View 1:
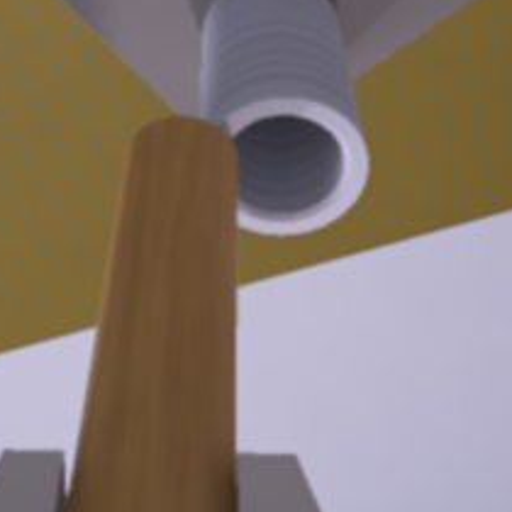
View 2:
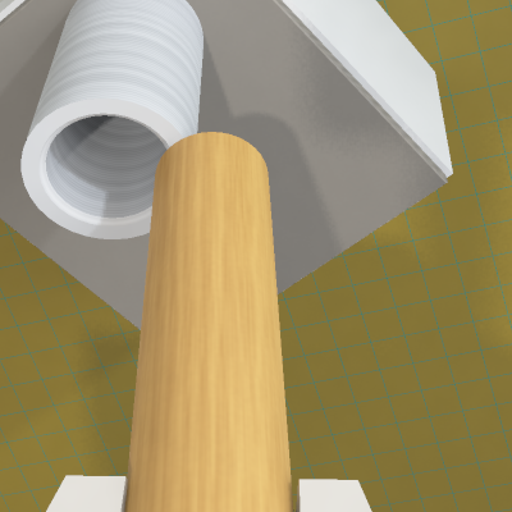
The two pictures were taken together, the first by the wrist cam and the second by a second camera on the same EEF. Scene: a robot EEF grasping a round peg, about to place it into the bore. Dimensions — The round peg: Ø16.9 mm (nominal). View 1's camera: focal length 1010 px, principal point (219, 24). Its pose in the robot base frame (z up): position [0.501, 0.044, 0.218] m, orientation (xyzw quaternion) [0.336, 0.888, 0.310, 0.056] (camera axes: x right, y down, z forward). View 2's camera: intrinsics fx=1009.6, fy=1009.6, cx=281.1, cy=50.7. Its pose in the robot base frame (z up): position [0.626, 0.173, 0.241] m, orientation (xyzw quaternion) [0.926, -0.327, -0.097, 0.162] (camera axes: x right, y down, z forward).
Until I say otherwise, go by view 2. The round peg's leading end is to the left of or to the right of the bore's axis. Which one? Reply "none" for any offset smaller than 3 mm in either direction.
Right
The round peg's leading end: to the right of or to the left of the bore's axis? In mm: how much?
15 mm right
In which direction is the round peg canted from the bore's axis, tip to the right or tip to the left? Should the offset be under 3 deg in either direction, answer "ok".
ok
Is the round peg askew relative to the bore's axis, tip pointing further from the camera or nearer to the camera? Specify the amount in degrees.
0 deg
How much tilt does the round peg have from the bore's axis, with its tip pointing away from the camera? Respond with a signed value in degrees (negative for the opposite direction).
0
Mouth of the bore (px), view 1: (283, 169)
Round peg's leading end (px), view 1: (181, 162)
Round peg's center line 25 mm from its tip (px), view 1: (171, 279)
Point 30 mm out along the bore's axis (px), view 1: (297, 314)
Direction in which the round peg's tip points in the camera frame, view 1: [0.02, -0.48, 0.88]
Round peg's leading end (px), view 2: (211, 179)
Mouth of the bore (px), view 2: (108, 171)
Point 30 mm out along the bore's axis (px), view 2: (79, 315)
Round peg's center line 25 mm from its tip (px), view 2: (210, 295)
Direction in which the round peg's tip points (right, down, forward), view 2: [-0.06, -0.48, 0.88]
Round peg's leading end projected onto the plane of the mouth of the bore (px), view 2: (212, 178)
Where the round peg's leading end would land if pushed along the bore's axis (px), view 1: (182, 161)
